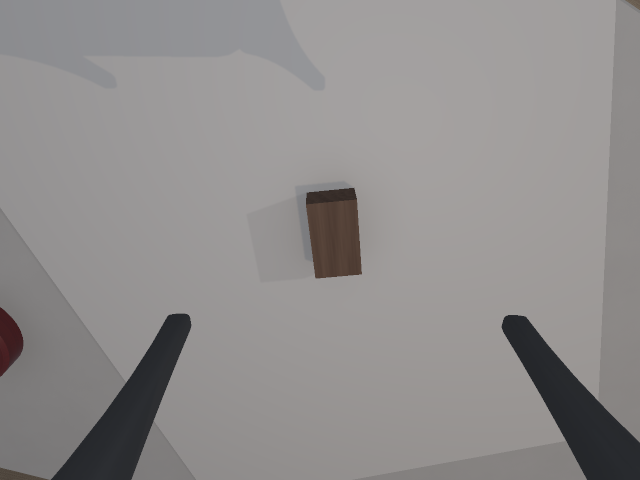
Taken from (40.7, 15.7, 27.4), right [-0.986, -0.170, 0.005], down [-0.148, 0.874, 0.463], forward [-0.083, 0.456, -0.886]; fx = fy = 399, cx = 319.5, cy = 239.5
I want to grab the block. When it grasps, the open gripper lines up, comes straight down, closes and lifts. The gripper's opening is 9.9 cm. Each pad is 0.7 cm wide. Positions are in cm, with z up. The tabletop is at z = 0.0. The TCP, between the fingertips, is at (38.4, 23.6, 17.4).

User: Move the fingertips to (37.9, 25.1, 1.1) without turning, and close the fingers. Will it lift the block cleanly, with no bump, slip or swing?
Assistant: No.

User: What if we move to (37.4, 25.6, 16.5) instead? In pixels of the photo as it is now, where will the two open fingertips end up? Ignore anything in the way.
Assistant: (225, 351) and (497, 352)

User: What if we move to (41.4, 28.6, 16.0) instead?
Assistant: (120, 386) and (370, 386)

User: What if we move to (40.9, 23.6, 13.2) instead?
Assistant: (158, 247) and (403, 248)

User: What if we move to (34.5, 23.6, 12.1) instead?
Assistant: (314, 255) and (537, 256)
